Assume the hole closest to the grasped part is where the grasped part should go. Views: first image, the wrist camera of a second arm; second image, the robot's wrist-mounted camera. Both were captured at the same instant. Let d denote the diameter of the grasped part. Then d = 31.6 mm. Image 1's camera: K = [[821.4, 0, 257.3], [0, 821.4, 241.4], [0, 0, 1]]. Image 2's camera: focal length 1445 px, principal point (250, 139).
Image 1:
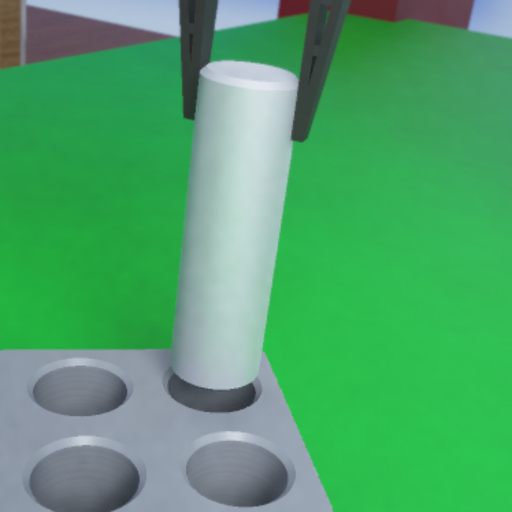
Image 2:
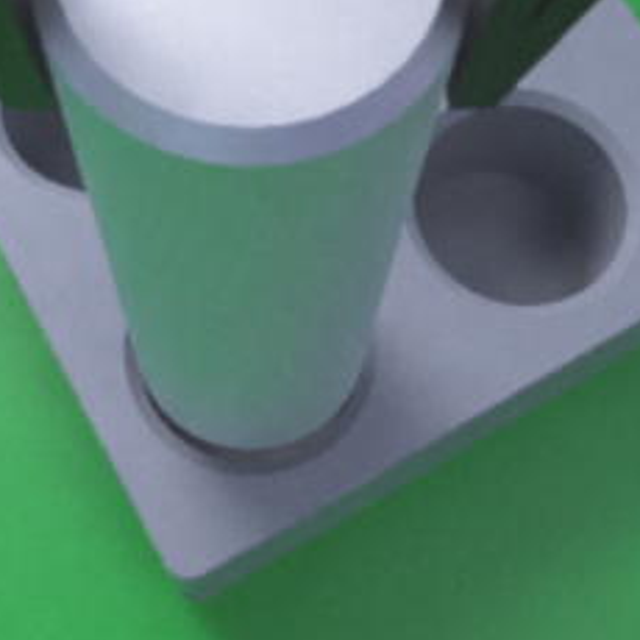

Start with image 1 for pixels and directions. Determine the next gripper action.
It's lined up and straight, so slide it straight in.
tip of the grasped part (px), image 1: (214, 369)
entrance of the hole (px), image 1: (212, 383)
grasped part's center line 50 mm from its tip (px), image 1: (230, 240)
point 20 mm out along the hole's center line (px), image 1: (218, 334)
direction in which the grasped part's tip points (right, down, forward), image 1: [-0.13, 0.91, 0.38]
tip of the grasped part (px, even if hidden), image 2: (250, 337)
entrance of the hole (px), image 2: (250, 348)
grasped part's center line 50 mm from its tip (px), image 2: (250, 216)
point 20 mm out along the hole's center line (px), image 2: (250, 309)
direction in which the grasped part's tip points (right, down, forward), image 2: [0.00, 0.38, 0.92]
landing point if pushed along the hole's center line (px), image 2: (250, 347)
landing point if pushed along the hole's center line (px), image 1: (212, 383)
